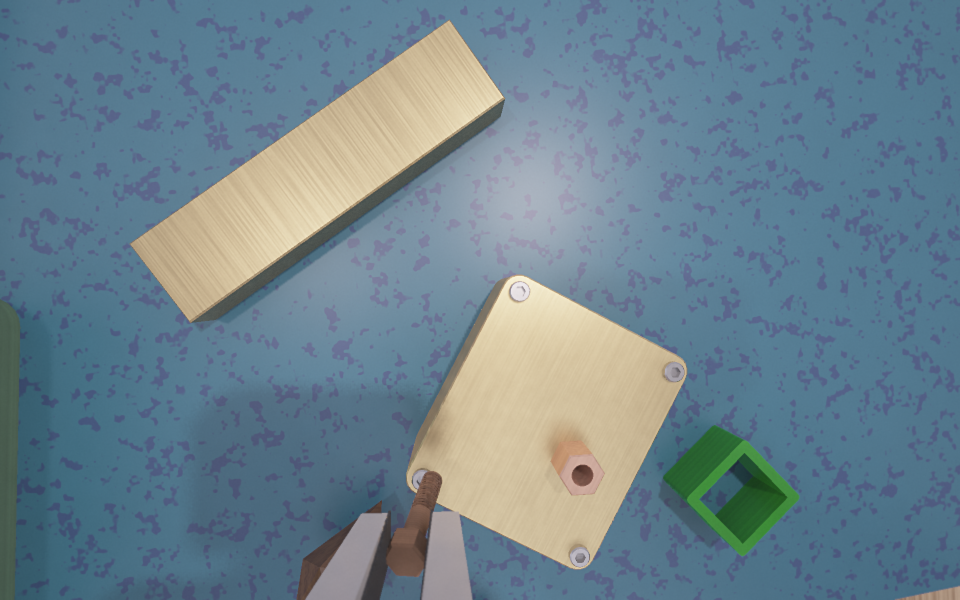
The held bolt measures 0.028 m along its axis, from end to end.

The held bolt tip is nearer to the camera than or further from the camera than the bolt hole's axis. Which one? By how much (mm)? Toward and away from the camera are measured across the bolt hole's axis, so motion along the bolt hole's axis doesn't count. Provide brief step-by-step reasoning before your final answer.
Tip at [432, 478], bolt hole at [582, 475]
Gap along the axis ≈ 1.0 mm
Pushed straight in, it lands at [433, 477]
Its miss has a component of 42.2 px nearer to the camera
Scale that way ≈ 3.36 px/mm
Offset = 42.2 / 3.36 = 12.6 mm
So: nearer, 12.6 mm

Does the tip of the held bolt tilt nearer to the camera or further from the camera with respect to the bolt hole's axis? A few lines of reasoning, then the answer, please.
Tip at [432, 478]
20 mm back along its center line: [413, 534]
If it were straight, that would be at [428, 514]
The difference has a component of 16.8 px further from the camera
At about 4.05 px/mm, that's 16.8 / 4.05 = 4.1 mm
Its back end leans asin(4.1 / 20) = 12° that way, so its tip points nearer to the camera
So: nearer

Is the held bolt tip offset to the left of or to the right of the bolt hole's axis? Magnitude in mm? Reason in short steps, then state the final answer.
Tip at [432, 478], bolt hole at [582, 475]
Gap along the axis ≈ 1.0 mm
Pushed straight in, it lands at [433, 477]
Its miss has a component of 144.3 px to the left
Scale that way ≈ 3.42 px/mm
Offset = 144.3 / 3.42 = 42.2 mm
So: left, 42.2 mm

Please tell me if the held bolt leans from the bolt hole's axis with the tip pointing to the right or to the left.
right

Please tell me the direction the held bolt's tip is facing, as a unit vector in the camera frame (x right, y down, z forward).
[0.13, -0.29, 0.95]
